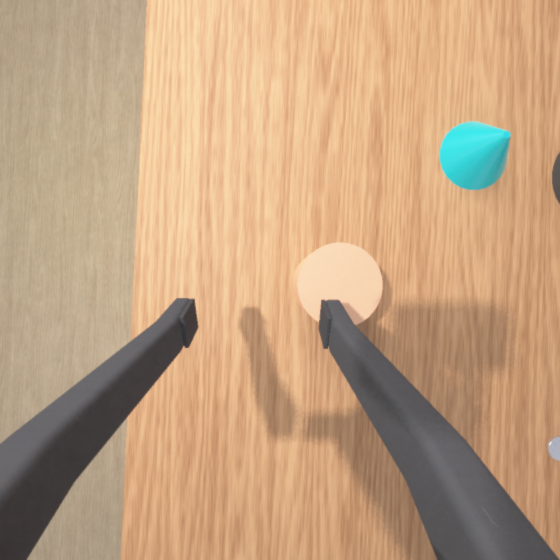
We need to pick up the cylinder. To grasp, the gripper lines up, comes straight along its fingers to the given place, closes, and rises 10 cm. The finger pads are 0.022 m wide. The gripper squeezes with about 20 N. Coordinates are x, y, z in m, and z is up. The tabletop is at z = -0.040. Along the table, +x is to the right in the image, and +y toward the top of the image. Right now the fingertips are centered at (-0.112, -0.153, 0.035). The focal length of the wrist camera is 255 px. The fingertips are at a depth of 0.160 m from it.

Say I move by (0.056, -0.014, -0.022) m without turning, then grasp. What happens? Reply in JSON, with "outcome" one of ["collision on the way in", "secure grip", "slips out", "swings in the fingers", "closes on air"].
{"outcome": "slips out"}

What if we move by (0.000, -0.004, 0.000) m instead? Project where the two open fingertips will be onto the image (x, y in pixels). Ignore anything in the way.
(196, 319) and (319, 320)

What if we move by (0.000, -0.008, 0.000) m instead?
(196, 325) and (319, 326)

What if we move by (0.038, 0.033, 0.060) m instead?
(248, 247) and (441, 250)

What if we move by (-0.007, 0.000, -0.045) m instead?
(205, 306) and (301, 307)

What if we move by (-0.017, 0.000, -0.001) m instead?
(169, 312) and (292, 314)

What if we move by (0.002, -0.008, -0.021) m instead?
(208, 320) and (316, 321)

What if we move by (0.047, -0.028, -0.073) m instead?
(272, 334) and (356, 334)

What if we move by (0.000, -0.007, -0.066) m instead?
(219, 311) and (306, 312)
